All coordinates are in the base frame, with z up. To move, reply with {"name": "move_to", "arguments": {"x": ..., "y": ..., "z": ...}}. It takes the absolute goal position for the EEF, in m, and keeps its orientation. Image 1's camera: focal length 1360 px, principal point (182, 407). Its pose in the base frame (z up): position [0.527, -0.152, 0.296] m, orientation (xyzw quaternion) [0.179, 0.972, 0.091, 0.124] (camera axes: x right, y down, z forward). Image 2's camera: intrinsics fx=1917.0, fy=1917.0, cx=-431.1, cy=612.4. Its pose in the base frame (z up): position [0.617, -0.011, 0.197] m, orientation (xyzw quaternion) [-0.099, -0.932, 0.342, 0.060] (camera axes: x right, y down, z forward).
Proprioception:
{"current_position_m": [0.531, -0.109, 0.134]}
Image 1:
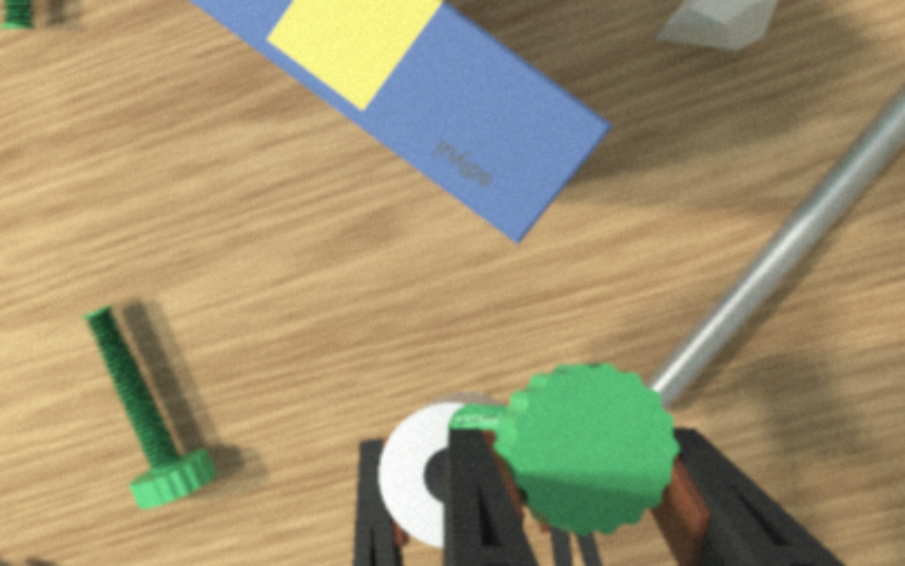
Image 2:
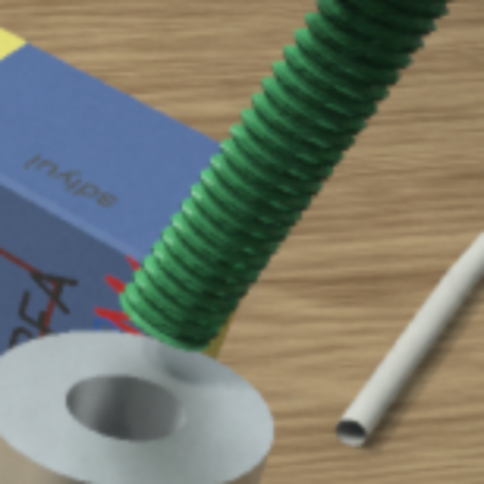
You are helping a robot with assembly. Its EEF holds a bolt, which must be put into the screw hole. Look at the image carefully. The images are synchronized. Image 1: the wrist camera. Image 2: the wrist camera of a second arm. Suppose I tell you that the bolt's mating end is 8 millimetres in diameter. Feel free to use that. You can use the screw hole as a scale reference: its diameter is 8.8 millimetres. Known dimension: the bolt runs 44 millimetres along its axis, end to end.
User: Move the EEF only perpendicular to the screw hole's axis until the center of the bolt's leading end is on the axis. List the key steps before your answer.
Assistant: Now at [0.531, -0.109, 0.134]
Move by [0.005, 0.005, 0.001]
x: 0.531 + 0.005 = 0.536
y: -0.109 + 0.005 = -0.104
z: 0.134 + 0.001 = 0.135
=> {"name": "move_to", "arguments": {"x": 0.536, "y": -0.104, "z": 0.135}}

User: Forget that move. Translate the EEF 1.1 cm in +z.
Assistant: {"name": "move_to", "arguments": {"x": 0.531, "y": -0.109, "z": 0.145}}
